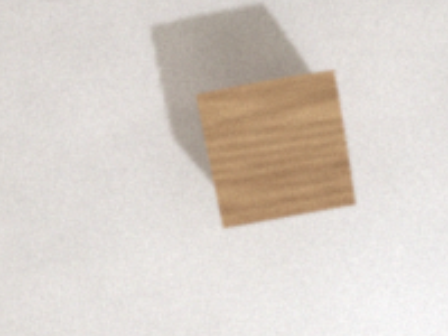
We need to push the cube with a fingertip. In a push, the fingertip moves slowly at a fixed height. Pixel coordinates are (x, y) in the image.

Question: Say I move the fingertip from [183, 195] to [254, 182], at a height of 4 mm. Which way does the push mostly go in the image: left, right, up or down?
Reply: right

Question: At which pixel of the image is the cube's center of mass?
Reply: [274, 144]

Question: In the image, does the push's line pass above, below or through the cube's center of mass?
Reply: Below it

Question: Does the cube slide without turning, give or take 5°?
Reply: No.
